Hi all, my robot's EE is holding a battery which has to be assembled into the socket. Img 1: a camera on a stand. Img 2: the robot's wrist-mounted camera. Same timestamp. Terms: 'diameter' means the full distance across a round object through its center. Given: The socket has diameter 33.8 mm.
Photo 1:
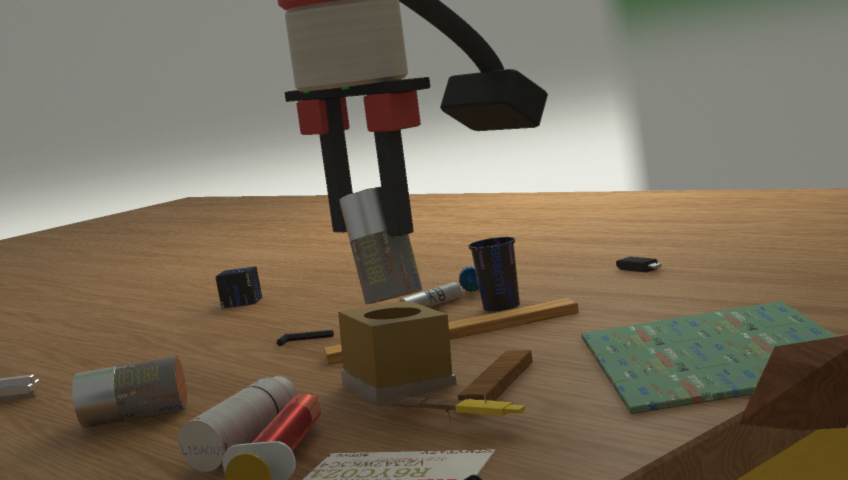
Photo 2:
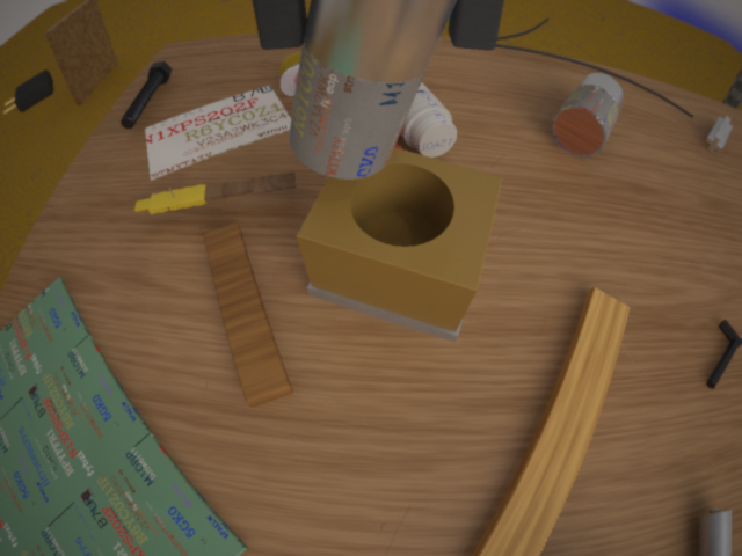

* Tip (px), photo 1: [394, 297]
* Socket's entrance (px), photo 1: [392, 313]
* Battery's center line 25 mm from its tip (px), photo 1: [383, 254]
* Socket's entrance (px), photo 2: [402, 202]
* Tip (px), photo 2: [340, 141]
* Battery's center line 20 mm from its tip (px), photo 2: [353, 92]
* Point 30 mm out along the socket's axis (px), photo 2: [408, 133]
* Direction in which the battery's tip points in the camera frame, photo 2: [-0.24, 0.47, 0.85]
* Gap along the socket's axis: 13.5 mm
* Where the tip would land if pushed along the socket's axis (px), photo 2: [343, 169]
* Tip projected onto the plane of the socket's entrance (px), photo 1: [396, 321]
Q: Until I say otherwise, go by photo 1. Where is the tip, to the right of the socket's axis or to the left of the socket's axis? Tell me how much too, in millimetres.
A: 1.7 mm right
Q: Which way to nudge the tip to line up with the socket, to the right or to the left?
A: Left
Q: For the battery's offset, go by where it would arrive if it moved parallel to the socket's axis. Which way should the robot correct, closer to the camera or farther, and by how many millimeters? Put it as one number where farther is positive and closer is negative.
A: +24.4 mm
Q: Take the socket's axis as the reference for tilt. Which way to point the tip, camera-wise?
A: Away from the camera.
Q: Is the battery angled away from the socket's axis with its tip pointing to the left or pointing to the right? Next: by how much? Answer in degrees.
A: 9° right
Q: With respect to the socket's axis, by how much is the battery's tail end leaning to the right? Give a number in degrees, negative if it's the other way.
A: -9
